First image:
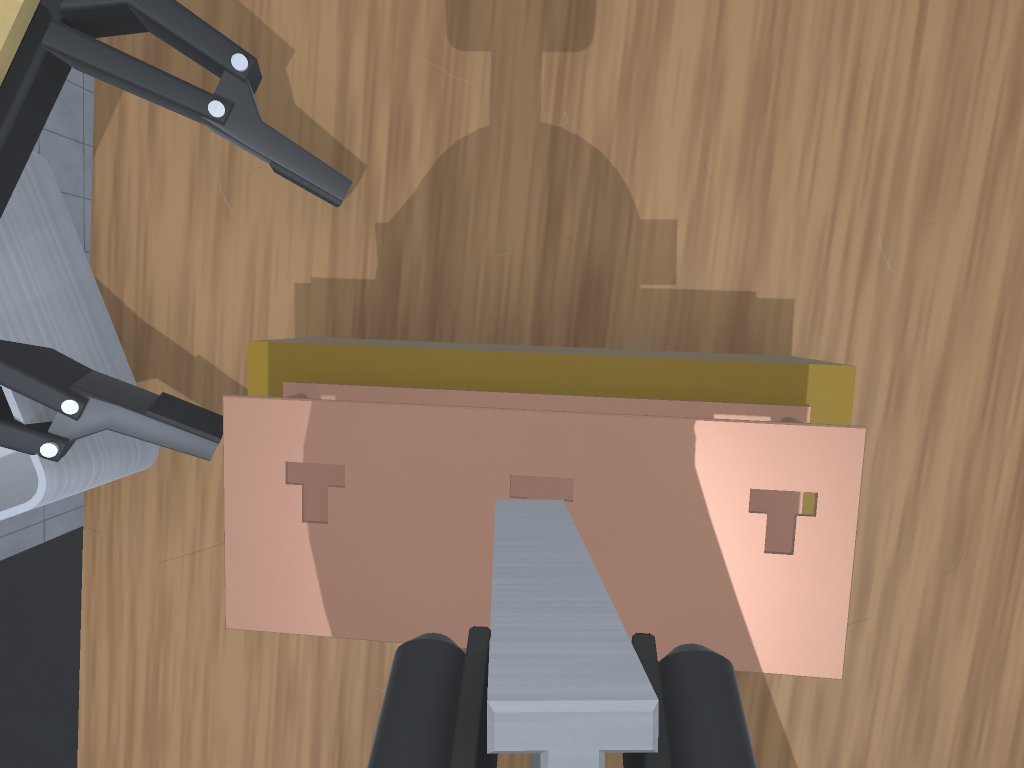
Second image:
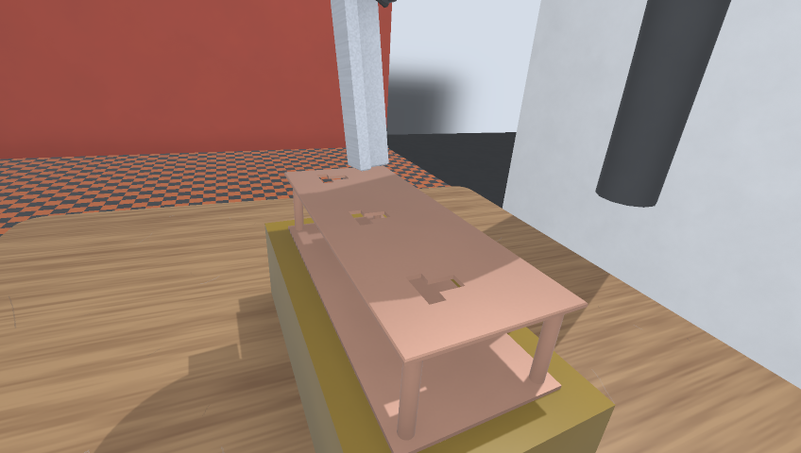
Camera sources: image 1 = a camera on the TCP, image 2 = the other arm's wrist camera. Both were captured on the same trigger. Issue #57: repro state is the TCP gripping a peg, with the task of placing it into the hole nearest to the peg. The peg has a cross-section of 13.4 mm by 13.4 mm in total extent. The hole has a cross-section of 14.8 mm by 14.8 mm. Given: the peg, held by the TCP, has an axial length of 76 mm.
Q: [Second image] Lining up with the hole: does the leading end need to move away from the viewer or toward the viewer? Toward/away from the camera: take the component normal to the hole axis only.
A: Away
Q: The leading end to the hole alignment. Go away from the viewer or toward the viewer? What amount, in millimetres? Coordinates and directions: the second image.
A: 2 mm away
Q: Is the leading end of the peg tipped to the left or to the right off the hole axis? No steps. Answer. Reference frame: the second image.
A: Right
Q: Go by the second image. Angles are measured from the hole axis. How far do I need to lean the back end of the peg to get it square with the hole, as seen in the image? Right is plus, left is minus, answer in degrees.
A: 6.5°
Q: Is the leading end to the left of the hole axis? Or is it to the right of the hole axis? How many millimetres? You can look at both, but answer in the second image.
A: 1 mm left
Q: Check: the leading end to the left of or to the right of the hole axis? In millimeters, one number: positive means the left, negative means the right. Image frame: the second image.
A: 1
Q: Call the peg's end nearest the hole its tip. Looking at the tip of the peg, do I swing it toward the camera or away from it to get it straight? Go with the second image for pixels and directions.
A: Away
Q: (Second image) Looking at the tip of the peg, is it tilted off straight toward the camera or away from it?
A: Toward
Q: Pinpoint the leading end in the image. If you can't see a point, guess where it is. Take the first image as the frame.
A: (529, 532)
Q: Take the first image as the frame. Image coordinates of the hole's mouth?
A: (540, 507)
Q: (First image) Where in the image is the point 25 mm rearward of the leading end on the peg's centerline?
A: (536, 573)
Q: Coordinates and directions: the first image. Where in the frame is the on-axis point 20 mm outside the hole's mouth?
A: (536, 536)
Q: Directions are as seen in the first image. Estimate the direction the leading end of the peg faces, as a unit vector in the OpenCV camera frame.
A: [-0.02, -0.03, 1.00]
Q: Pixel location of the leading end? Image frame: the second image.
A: (370, 166)
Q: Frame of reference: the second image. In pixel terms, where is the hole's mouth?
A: (371, 216)
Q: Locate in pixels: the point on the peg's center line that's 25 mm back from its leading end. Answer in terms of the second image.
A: (364, 98)
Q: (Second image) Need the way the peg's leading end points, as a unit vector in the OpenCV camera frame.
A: [0.05, 0.93, 0.35]
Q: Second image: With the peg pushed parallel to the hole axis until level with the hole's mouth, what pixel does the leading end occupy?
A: (369, 217)
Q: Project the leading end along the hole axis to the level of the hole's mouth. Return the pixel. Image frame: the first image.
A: (534, 500)
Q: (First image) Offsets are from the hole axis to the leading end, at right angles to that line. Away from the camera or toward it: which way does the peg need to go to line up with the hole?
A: away
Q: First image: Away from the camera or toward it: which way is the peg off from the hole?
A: toward
